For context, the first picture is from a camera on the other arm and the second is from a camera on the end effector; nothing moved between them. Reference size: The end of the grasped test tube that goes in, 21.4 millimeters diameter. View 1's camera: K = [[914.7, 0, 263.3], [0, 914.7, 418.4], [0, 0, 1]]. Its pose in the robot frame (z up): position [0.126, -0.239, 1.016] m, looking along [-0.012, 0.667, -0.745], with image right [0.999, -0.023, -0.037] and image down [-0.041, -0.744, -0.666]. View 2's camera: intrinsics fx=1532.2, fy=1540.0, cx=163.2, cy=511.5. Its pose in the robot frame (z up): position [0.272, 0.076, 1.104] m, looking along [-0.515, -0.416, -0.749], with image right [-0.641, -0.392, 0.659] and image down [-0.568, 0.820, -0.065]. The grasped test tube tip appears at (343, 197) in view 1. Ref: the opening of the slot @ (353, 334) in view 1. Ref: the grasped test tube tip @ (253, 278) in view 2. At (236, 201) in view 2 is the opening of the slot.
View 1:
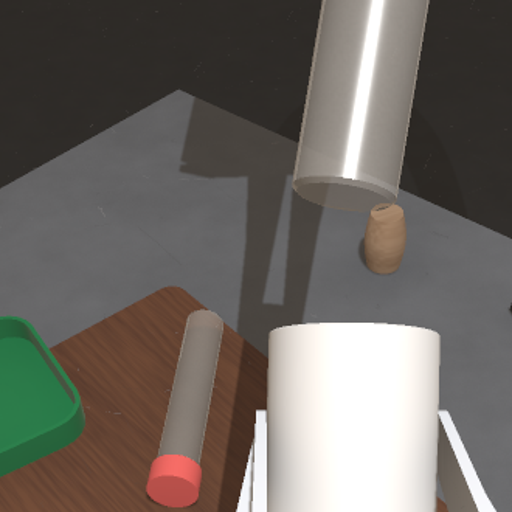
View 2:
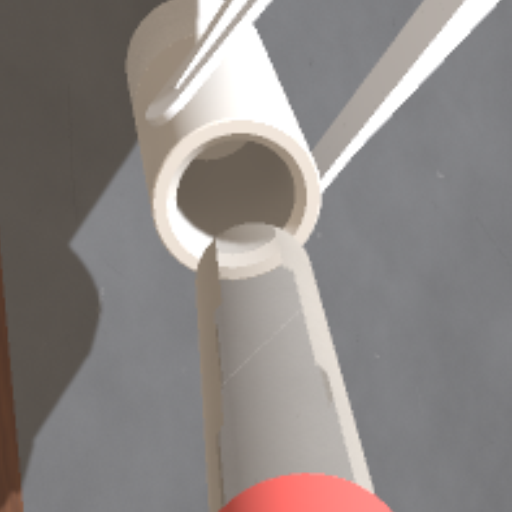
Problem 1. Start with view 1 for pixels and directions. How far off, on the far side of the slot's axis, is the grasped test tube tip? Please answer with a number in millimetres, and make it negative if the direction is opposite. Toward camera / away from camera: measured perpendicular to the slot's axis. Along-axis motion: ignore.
2
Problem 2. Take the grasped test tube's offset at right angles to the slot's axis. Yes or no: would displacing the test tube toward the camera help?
Yes
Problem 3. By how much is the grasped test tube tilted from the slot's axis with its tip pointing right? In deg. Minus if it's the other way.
-8
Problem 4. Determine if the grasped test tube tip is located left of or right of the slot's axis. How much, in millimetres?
Left, 3 mm
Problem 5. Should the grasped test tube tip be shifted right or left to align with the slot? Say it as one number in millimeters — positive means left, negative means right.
-3
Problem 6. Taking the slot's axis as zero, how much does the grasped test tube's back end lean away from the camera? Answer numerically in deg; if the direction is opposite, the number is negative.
0
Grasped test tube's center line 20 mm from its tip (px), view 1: (359, 101)
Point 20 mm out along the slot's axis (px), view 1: (356, 234)
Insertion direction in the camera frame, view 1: [-0.03, 1.00, -0.03]
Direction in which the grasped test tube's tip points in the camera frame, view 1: [-0.16, 0.99, -0.02]
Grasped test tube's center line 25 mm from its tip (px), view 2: (261, 325)
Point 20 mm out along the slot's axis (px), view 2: (249, 243)
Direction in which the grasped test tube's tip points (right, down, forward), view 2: [0.00, -0.45, 0.89]
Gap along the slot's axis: 28 mm
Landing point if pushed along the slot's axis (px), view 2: (235, 218)
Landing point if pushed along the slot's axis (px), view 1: (339, 335)
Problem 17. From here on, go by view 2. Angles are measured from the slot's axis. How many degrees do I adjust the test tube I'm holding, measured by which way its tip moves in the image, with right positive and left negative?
-2°
